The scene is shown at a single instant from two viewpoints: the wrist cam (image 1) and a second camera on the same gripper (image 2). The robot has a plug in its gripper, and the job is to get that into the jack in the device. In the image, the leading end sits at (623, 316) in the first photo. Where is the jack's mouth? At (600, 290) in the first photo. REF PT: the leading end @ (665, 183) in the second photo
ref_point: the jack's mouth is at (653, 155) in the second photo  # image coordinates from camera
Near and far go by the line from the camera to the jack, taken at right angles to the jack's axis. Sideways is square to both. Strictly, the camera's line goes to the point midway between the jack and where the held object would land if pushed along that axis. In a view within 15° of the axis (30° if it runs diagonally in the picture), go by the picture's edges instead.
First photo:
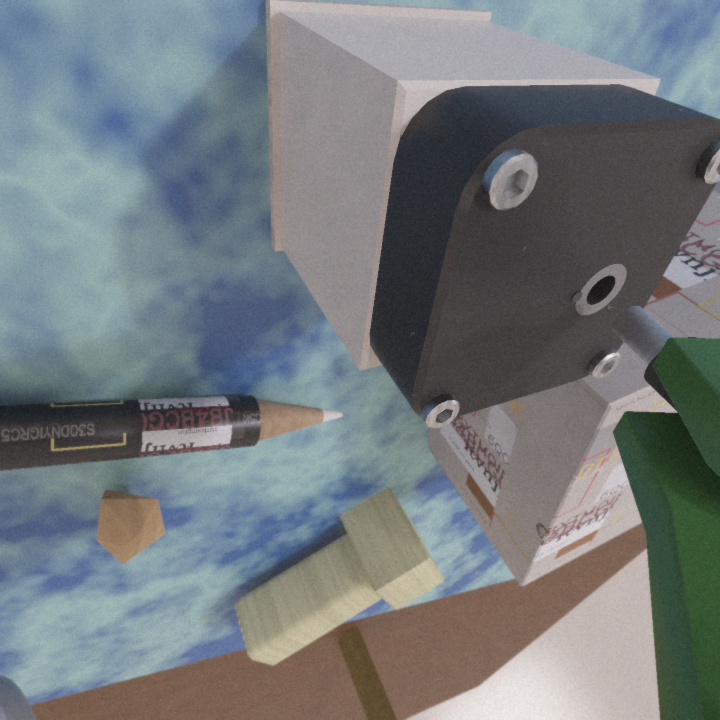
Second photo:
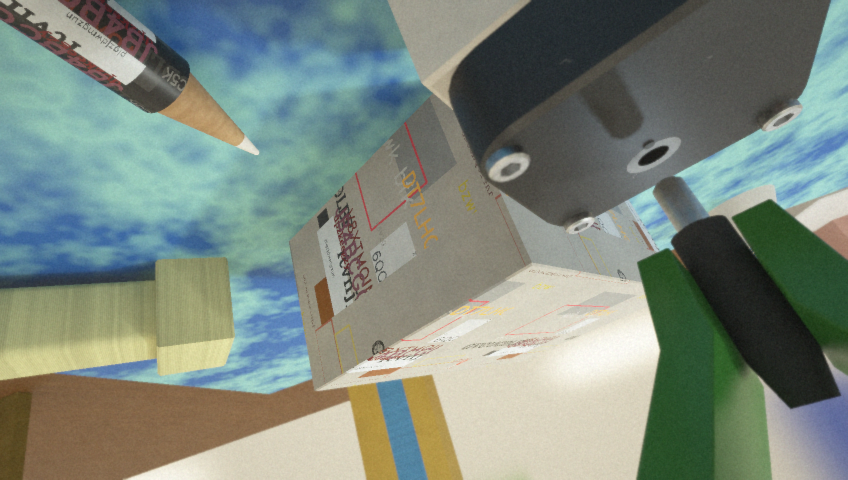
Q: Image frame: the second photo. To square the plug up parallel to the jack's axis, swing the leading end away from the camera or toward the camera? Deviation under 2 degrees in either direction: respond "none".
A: Toward
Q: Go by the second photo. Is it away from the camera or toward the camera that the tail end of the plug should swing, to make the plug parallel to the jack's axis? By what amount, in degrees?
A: Away, 7 degrees
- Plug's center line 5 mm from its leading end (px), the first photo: (644, 335)
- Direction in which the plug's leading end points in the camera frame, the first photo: [-0.30, -0.66, 0.69]
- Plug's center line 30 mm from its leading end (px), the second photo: (769, 335)
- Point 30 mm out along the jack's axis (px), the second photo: (750, 298)
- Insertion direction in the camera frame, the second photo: [-0.29, -0.85, 0.43]
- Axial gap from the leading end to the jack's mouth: 6 mm
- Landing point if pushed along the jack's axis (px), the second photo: (647, 157)
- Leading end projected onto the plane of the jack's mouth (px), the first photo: (595, 295)
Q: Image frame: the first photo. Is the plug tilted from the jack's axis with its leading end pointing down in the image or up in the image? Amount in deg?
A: Up, 4 degrees
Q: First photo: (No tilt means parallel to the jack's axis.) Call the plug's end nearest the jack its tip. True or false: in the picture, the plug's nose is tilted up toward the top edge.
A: True
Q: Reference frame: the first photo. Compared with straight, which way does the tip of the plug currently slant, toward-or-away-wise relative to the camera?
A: Away from the camera
